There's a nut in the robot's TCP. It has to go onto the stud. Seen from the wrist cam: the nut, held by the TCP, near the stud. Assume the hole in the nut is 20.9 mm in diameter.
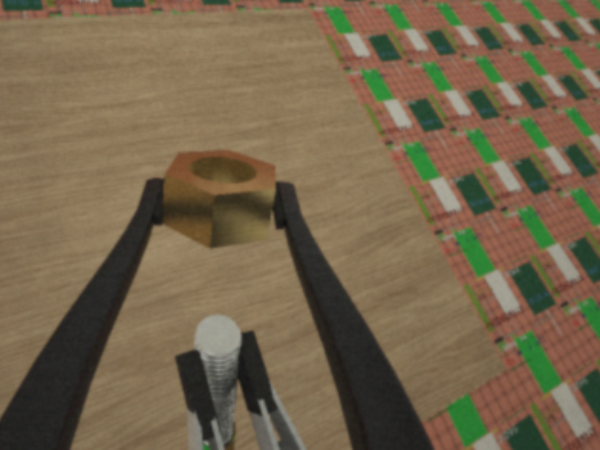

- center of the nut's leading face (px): [218, 217]
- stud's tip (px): [217, 333]
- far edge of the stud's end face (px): [218, 315]
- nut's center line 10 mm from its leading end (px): [220, 189]
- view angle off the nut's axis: 60.8°
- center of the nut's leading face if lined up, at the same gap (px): [222, 208]
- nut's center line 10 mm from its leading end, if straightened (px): [218, 192]
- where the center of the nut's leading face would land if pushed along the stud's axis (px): [214, 343]
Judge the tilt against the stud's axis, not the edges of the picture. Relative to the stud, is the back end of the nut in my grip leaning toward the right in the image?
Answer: Yes
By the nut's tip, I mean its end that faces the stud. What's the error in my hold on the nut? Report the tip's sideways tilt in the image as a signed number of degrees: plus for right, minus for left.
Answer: -3.8°
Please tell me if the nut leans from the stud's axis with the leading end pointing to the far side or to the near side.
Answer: near side
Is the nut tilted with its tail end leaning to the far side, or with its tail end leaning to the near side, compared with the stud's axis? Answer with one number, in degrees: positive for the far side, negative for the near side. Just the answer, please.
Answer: 11.0
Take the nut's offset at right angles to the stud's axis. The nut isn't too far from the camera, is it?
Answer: No, it isn't.
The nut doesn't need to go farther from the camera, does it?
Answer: Yes, it does.
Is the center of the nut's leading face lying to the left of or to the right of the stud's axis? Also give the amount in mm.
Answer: 1 mm left
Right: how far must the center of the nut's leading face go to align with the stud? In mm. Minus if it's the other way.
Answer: 1
